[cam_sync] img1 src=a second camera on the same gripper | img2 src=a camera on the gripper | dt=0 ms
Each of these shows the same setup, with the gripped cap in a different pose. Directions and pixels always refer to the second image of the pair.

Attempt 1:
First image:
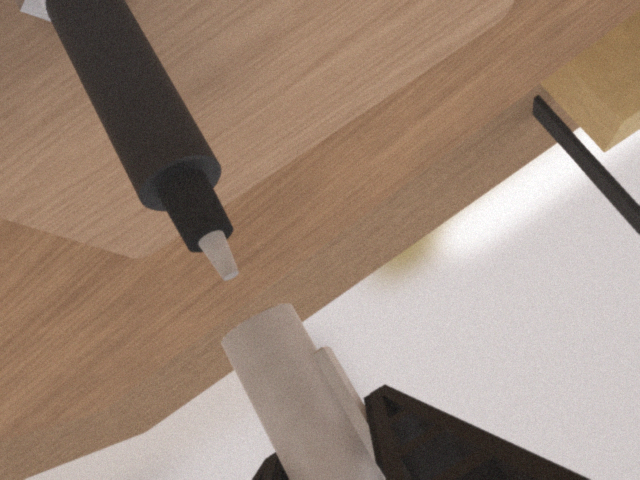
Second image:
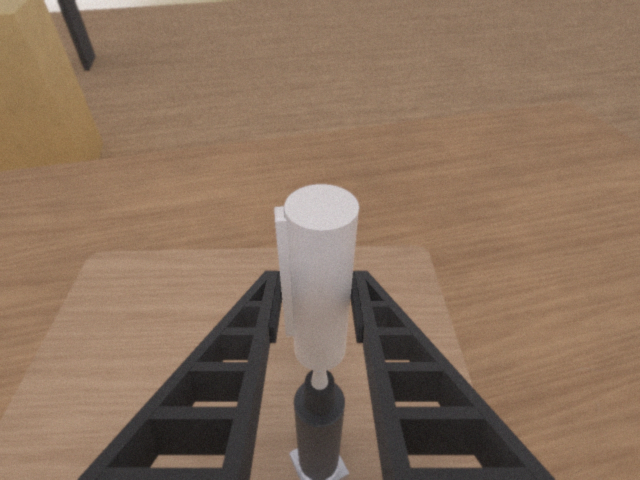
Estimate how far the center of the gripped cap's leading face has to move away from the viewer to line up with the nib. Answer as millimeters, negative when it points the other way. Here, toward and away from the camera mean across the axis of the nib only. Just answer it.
0.0
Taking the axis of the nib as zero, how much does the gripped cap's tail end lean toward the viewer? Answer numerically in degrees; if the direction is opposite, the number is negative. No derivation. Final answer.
0
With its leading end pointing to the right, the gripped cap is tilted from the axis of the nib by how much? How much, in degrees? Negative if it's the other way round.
0
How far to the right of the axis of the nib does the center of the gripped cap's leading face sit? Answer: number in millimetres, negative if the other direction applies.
0.0

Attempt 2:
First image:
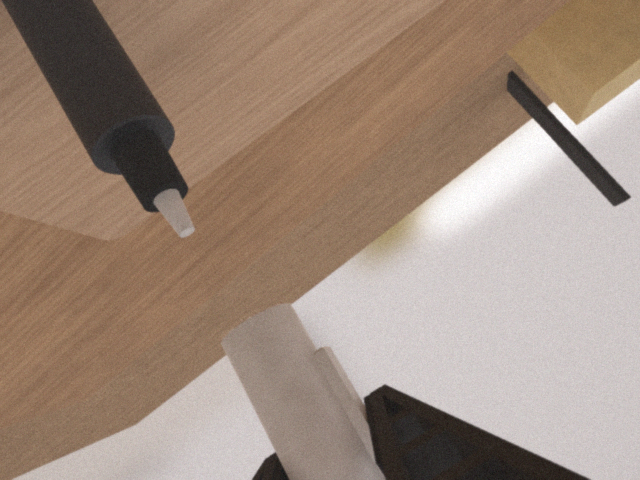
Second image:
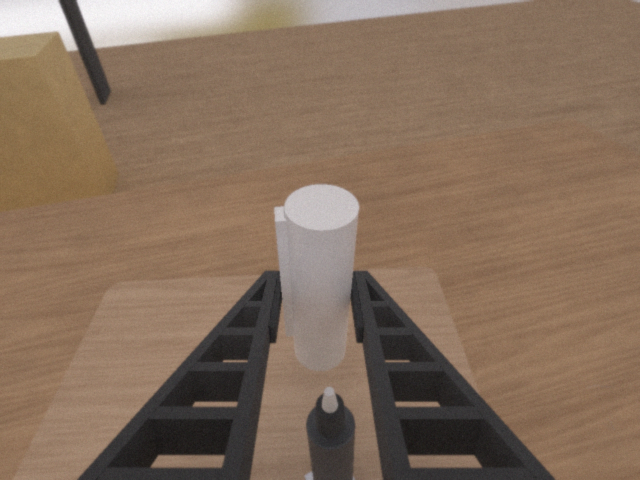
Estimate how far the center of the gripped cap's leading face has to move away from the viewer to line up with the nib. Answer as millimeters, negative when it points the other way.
-0.9
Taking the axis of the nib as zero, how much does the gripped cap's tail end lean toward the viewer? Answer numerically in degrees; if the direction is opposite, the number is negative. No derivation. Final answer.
3
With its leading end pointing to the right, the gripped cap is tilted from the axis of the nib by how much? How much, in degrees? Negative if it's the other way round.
-2
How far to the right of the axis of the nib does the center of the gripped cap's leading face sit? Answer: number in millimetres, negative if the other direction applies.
-2.4
